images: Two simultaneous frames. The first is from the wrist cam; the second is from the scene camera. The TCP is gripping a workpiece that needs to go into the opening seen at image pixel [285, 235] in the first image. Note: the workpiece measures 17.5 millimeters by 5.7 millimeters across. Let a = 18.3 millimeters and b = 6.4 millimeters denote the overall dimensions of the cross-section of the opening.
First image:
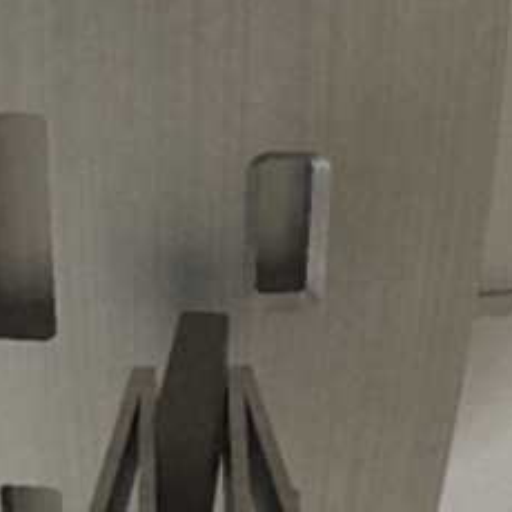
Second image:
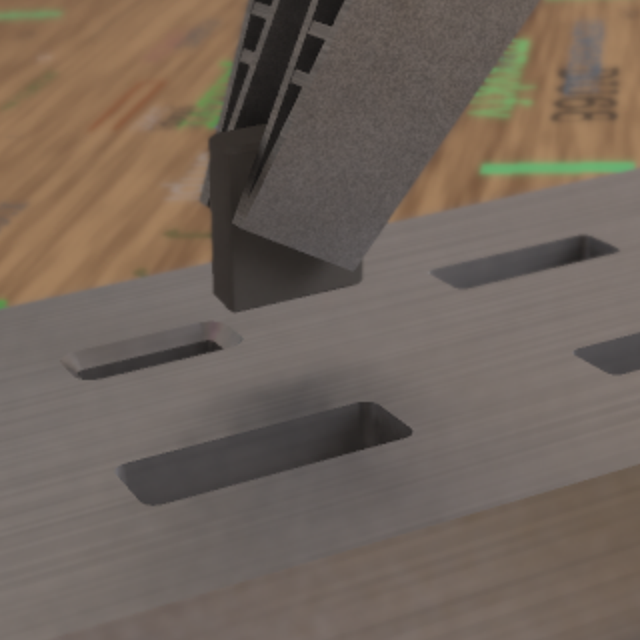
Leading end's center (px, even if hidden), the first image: (204, 370)
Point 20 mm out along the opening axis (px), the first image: (308, 321)
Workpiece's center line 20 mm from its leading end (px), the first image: (182, 478)
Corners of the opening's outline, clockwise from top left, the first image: (261, 166), (316, 165), (307, 299), (256, 301)
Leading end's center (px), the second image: (288, 290)
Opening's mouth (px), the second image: (152, 349)
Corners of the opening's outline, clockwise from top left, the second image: (73, 357), (210, 325), (230, 341), (90, 375)
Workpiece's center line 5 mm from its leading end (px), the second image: (288, 252)
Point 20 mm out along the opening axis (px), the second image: (135, 193)
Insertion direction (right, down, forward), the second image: [0.08, 0.93, 0.36]
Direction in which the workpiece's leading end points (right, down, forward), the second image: [0.02, 0.88, 0.48]
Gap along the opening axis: 8 mm
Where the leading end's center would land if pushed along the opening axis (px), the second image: (292, 348)
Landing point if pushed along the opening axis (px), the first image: (202, 337)
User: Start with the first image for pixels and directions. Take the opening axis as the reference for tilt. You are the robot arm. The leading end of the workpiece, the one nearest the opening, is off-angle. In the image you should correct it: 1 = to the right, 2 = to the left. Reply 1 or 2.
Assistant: 2
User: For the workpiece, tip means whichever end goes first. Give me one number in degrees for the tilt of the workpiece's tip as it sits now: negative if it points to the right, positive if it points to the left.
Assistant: -8°
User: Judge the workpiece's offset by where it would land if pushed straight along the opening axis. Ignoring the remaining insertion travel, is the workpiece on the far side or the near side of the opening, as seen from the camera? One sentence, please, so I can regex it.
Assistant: It is on the far side.
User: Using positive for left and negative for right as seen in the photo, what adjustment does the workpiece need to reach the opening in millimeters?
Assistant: -12 mm
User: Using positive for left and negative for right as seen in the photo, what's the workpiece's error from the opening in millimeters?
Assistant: +12 mm
